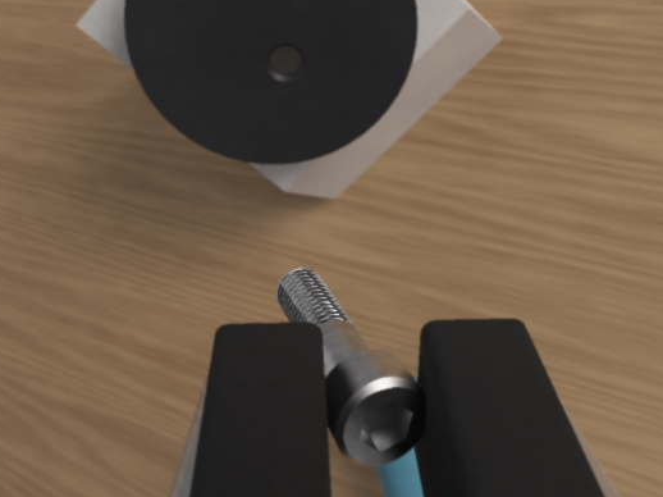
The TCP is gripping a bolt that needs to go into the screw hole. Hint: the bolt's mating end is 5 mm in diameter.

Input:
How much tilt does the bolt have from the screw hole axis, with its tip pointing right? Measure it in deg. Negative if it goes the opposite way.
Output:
-16
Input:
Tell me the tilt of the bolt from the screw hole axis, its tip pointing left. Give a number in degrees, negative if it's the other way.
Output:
16
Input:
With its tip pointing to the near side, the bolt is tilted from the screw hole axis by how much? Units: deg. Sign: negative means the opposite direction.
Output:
-7
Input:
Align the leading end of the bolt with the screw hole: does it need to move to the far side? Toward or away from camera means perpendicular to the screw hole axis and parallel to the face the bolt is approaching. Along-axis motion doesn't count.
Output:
yes
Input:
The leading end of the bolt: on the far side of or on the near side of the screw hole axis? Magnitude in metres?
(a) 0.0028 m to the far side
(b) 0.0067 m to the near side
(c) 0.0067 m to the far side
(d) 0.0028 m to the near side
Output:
d
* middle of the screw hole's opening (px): (285, 62)
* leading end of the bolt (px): (298, 288)
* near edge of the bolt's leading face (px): (298, 267)
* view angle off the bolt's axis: 32 degrees
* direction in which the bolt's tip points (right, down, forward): [-0.32, -0.29, 0.90]
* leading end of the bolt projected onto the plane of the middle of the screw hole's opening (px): (296, 49)
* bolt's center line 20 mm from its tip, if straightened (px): (299, 435)
